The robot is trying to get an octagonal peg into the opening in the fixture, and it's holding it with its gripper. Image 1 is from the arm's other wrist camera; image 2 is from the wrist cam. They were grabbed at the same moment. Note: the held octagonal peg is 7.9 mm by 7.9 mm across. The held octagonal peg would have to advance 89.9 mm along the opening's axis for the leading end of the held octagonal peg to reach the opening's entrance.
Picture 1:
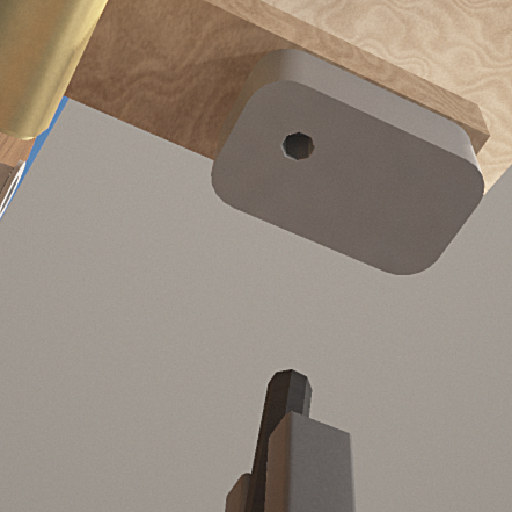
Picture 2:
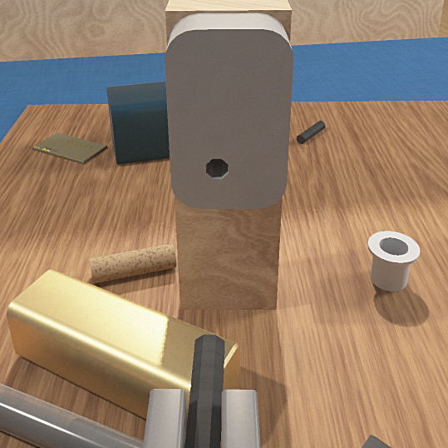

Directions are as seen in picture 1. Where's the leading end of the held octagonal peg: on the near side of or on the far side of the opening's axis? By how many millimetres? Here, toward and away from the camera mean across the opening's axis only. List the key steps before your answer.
Picture 1: tip at (290, 385), opening at (298, 146)
Picture 2: tip at (210, 343), opening at (217, 168)
Let g be the gap along the axis, d the offset away from picture 1's camera, and s the offset to the right in picture 1
s ≈ 0.0 mm
In picture 1 it looks 45.5 mm out along the axis: 0.52 g + 0.86 d = 45.5
In picture 2 it looks 46.1 mm out along the axis: 0.51 g - 0.39 d - 0.77 s = 46.1
Solving: g = 89.5 mm, d = -1.2 mm
So: Near side, 1.2 mm
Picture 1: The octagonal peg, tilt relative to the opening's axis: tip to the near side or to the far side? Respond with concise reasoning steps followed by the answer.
If it were straight, the octagonal peg would be seen about 48° from end-on
It's seen about 43° from end-on
Its back end leans 48 - 43 = 5° to the near side, so its tip points to the far side
So: Far side
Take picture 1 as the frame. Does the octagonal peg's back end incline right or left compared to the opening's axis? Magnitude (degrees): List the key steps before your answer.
Tip at (290, 385)
10 mm back along its center line: (284, 425)
If it were straight, that would be at (288, 429)
The difference has a component of 4.8 px left
At about 5.56 px/mm, that's 4.8 / 5.56 = 0.9 mm
Its back end leans asin(0.9 / 10) = 5° that way, so its tip points right
So: Left, 5 degrees
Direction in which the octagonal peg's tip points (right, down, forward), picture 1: [0.10, -0.36, 0.93]
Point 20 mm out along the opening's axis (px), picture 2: (216, 195)
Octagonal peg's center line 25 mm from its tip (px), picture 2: (203, 438)
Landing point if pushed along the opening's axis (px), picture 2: (214, 170)
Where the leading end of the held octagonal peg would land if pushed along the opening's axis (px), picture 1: (298, 142)
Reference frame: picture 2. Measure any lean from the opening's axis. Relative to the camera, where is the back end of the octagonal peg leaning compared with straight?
Away from the camera
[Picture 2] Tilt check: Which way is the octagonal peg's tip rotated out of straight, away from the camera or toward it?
The tip is rotated 7° toward the camera.
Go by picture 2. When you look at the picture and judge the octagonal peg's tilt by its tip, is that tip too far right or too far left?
The tip is too far right.
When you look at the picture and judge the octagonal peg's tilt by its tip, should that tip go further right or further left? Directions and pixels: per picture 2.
The tip should go further left.
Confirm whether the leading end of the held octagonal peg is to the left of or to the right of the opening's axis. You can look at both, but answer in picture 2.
Left
